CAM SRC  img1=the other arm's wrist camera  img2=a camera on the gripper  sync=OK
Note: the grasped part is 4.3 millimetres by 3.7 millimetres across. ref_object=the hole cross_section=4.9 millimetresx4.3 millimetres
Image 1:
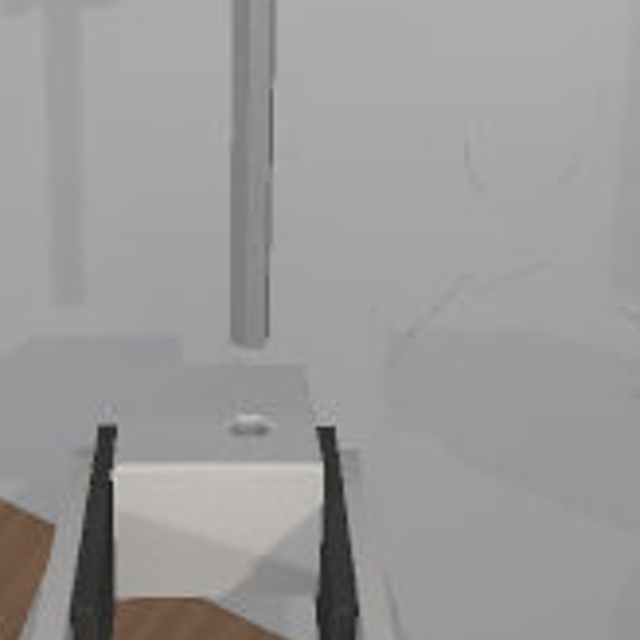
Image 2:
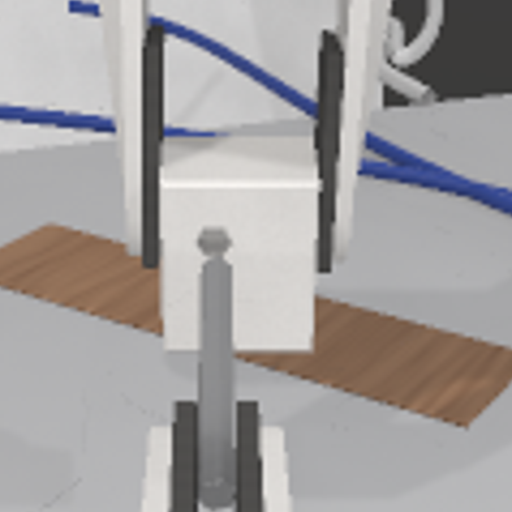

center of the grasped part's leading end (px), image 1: [248, 341]
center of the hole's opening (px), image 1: [249, 425]
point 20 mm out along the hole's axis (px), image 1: [252, 252]
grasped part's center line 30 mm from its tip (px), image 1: [253, 49]
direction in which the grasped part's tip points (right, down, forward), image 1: [-0.04, 0.91, 0.42]
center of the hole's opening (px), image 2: [213, 245]
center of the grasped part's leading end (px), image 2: [216, 269]
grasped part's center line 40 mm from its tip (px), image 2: [216, 445]
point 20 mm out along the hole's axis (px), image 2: [213, 318]
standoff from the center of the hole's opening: 11 mm
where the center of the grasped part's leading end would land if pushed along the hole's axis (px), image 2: [216, 231]
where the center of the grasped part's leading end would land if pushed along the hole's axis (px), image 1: [247, 434]

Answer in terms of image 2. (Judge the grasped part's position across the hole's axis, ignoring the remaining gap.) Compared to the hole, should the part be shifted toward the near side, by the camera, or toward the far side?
Toward the far side, 2 mm.

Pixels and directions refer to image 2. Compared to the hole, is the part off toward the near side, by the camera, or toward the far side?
Toward the near side, 2 mm.

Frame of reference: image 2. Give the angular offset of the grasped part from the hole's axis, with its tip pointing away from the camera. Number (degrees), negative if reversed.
0.0

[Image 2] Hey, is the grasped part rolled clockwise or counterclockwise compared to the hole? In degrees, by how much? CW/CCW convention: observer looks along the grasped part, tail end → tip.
Can't tell exactly from this view: somewhere between 9.0° clockwise and 28.0° counterclockwise. A closer look or another angle would help.

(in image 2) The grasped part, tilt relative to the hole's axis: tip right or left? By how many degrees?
left, 0.1°
